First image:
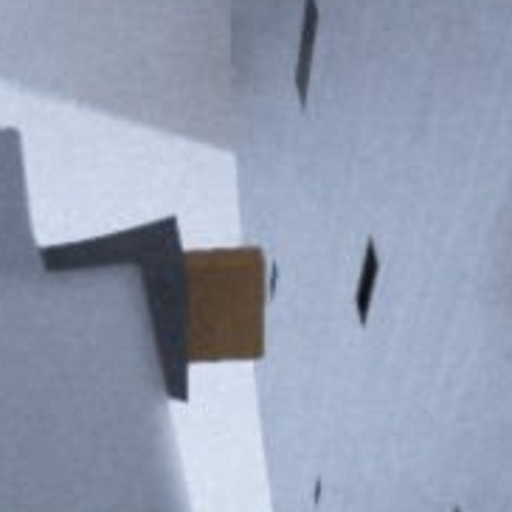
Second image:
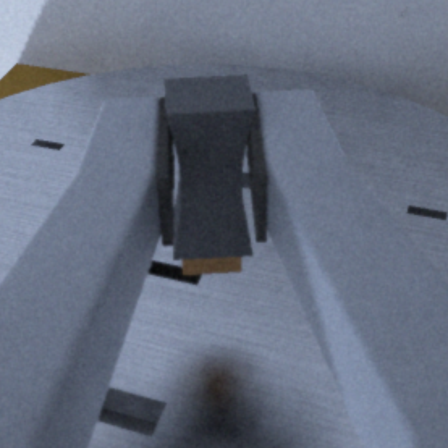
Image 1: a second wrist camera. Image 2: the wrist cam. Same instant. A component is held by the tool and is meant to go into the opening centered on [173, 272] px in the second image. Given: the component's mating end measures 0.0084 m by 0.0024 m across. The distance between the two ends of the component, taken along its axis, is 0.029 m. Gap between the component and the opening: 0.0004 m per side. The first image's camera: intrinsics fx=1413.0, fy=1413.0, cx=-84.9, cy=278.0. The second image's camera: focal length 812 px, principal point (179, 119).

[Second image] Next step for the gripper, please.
Twist the component 22.2° clockwise, as seen from its rear end. Move the component 5.9 mm left and 10.2 mm away from the camera. Then guide it straight in.

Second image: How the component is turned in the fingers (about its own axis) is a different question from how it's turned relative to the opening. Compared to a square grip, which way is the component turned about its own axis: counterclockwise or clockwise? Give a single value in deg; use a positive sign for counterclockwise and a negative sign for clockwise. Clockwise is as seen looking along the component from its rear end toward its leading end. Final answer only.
2.4
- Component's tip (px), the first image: (262, 303)
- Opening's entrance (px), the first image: (366, 283)
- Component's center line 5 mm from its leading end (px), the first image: (193, 307)
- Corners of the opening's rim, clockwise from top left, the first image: (370, 232), (379, 265), (363, 331), (355, 299)
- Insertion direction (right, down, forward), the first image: [0.99, -0.09, -0.09]
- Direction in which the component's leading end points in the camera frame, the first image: [0.99, -0.06, -0.11]
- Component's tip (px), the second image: (211, 268)
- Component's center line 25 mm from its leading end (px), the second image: (208, 119)
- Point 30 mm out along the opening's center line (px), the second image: (161, 115)
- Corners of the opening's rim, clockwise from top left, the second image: (150, 259), (203, 271), (197, 285), (142, 273)
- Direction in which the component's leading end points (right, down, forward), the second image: [0.04, 0.85, 0.52]
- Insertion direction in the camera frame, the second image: [0.05, 0.83, 0.55]
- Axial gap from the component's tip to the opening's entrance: 10.1 mm
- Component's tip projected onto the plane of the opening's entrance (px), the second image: (213, 317)
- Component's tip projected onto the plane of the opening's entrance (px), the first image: (405, 291)
